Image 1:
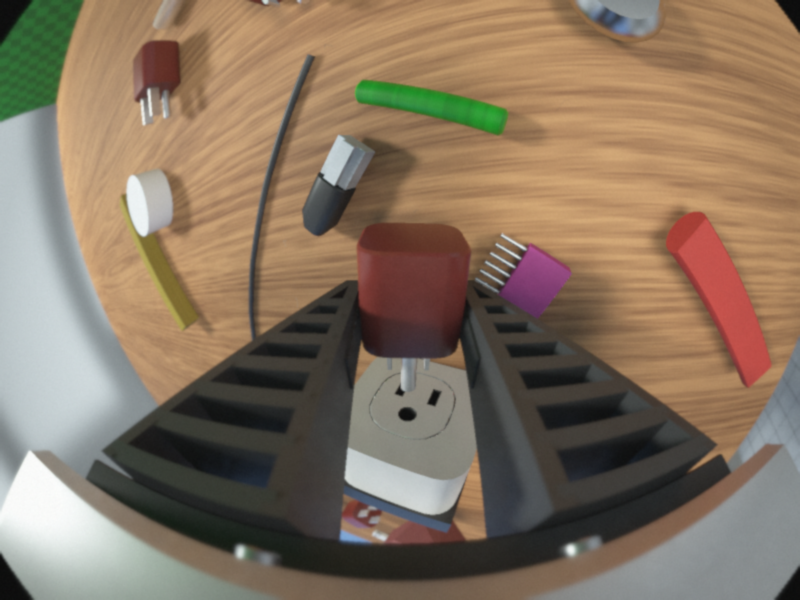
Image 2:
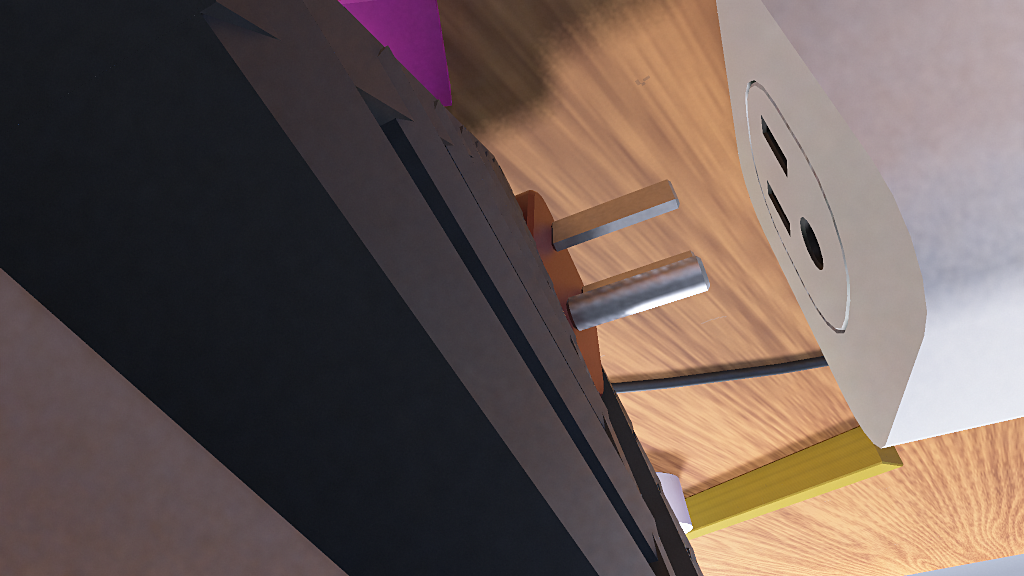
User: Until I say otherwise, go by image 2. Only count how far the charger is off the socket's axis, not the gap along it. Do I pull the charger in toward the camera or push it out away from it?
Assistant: Pull it in toward the camera, 2.8 mm.
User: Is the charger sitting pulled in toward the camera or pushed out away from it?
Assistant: Pushed out away from the camera, 2.8 mm.
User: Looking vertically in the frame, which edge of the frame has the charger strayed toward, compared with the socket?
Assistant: The bottom edge
